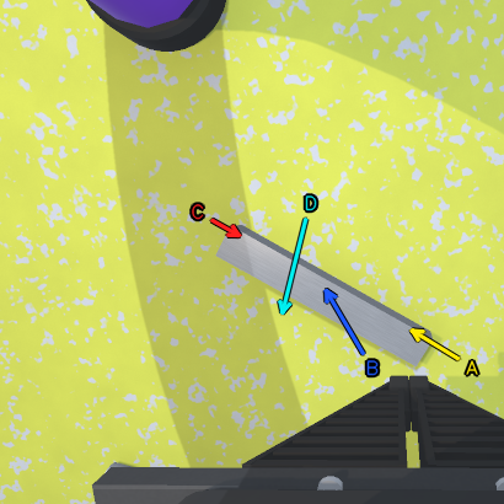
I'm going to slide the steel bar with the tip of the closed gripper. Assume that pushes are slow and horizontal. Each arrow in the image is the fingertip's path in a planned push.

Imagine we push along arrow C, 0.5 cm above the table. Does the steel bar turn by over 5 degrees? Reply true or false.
false
